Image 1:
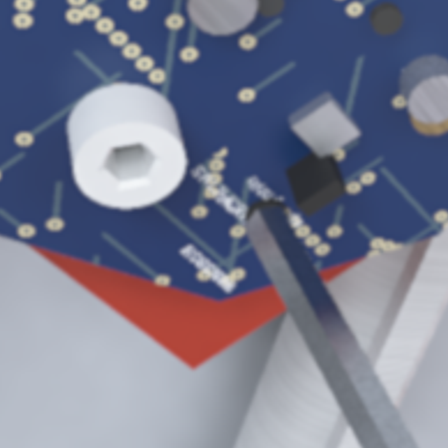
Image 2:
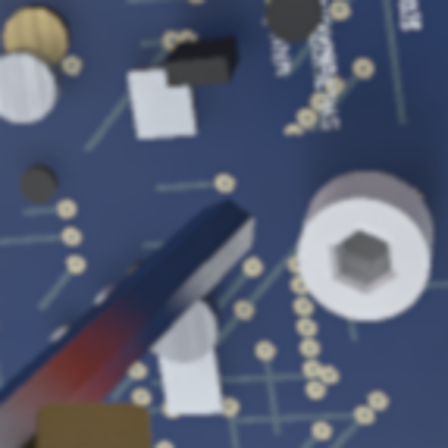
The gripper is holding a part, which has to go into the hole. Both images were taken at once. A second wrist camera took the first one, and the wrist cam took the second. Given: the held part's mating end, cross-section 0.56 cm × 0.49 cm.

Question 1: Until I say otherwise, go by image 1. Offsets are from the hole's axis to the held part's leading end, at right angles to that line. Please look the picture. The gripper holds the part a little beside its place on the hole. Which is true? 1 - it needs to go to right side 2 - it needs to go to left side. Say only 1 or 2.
2
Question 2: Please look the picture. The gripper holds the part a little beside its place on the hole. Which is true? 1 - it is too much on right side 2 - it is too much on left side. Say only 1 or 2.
1
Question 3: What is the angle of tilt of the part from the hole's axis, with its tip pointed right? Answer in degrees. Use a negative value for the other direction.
-9
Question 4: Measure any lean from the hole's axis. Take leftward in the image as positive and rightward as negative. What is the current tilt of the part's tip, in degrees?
9°
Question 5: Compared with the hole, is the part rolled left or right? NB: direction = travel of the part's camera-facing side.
Right
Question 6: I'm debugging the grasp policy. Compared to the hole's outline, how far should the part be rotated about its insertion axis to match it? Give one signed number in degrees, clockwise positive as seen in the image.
-12°
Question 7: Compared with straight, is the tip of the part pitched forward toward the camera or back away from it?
The tip is pitched forward toward the camera.
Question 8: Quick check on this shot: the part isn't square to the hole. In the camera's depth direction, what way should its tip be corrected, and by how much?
Away from the camera, 3°
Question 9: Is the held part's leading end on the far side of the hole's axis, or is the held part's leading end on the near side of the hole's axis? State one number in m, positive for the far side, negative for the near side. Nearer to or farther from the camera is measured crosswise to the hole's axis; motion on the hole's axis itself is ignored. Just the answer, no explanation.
0.0031
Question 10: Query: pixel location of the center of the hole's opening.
(130, 166)
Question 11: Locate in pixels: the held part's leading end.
(265, 221)
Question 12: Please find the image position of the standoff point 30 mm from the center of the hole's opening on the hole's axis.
(165, 344)
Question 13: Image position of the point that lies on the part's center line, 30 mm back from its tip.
(367, 406)
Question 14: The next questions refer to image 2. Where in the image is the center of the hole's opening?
(363, 259)
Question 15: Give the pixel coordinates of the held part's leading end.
(228, 226)
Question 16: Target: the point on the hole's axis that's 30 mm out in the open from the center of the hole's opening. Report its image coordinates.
(335, 398)
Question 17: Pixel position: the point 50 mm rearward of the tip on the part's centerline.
(31, 413)
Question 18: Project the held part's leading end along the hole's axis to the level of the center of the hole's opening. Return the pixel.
(244, 182)
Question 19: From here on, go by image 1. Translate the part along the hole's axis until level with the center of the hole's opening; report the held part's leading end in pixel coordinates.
(247, 160)
